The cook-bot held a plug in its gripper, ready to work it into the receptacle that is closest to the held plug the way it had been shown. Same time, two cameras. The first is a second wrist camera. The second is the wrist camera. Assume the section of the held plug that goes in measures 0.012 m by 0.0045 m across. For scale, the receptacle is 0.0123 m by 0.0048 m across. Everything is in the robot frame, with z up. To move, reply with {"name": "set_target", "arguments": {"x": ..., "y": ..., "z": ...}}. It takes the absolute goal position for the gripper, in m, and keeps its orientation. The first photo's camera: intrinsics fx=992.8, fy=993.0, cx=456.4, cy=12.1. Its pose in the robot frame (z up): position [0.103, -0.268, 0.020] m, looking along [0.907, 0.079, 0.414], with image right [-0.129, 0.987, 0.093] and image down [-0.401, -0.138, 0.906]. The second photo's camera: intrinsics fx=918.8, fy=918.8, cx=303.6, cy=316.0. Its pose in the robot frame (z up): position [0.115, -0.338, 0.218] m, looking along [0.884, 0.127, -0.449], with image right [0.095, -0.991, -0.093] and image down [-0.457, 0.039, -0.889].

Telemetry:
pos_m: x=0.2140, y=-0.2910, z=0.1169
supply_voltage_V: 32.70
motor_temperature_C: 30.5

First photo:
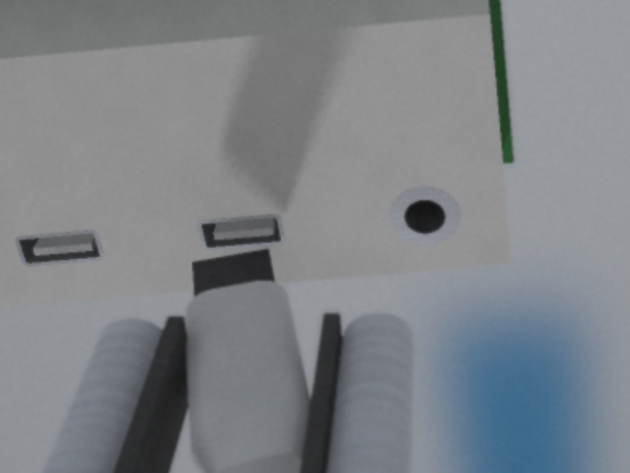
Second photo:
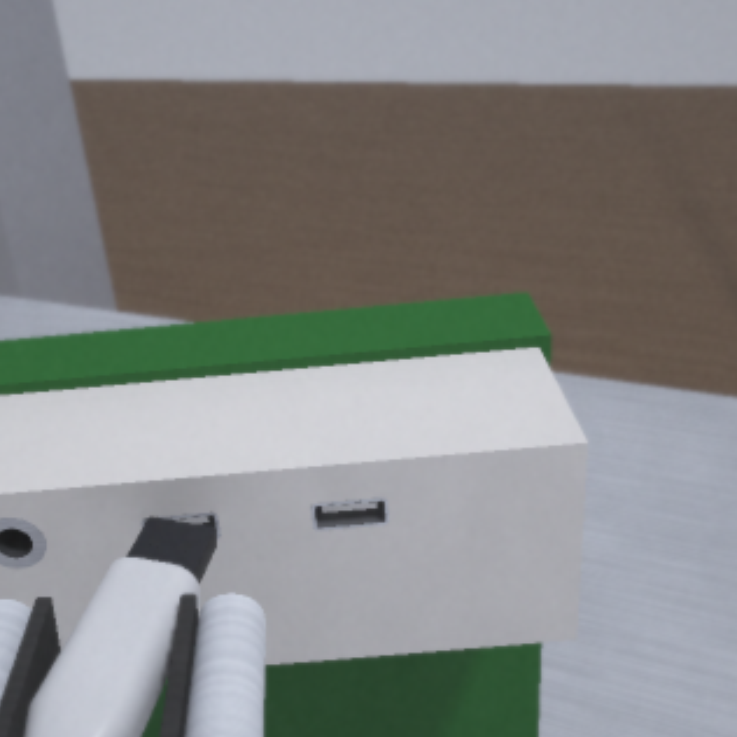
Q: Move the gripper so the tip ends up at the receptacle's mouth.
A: {"name": "set_target", "arguments": {"x": 0.2181, "y": -0.2892, "z": 0.1138}}
